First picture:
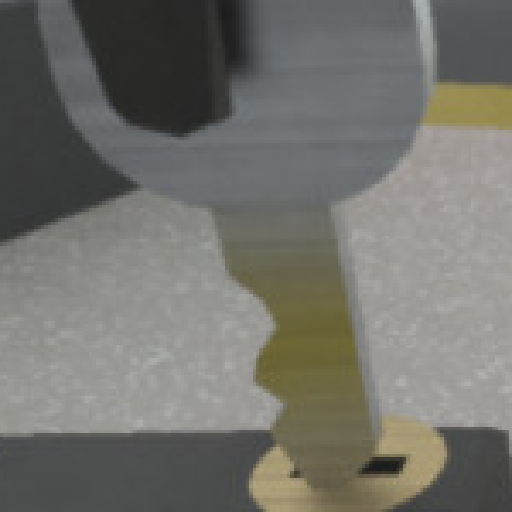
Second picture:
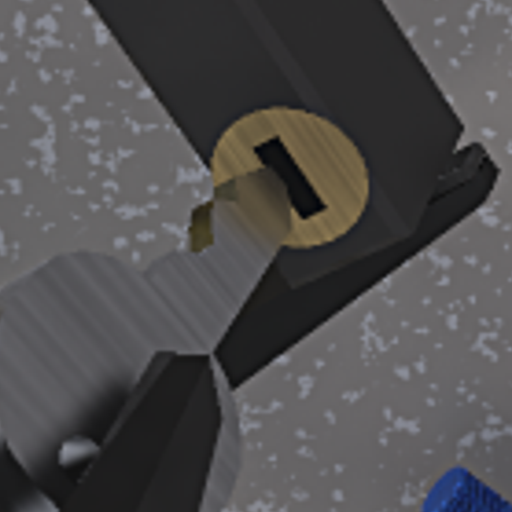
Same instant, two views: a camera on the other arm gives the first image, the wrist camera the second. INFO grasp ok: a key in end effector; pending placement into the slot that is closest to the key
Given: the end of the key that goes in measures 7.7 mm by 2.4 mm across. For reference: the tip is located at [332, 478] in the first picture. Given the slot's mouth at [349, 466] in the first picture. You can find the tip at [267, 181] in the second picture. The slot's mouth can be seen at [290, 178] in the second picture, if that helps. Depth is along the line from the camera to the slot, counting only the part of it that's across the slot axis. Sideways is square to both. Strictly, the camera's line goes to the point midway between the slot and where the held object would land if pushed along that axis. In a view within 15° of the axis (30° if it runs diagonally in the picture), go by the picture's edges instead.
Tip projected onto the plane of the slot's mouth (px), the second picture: [268, 180]
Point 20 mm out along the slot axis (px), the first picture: [300, 214]
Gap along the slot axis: 0.3 mm
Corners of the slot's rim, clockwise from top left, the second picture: [251, 147], [277, 135], [327, 208], [302, 220]
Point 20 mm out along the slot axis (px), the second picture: [215, 292]
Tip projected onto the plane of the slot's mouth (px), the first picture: [332, 481]

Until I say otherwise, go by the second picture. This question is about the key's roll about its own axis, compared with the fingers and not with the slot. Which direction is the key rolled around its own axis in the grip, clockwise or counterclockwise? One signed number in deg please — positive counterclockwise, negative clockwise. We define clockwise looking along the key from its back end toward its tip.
28.3

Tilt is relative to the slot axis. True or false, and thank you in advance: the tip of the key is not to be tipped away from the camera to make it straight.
False

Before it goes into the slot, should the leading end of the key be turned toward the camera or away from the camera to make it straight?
away

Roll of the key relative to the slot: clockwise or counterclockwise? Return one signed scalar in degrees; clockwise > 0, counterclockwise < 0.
-3.0

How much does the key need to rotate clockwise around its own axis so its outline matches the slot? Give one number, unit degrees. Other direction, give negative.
3.0

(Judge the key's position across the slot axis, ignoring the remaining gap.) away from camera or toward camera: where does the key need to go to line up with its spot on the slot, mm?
toward camera, 1.3 mm
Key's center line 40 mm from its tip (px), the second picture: [68, 466]
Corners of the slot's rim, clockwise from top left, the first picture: [300, 457], [409, 455], [399, 476], [288, 478]
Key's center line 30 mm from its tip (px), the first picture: [253, 92]

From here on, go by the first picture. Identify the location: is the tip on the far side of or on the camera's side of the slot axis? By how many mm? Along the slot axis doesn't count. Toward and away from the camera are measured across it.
Camera's side, 1.4 mm

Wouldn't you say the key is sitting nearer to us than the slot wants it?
Yes
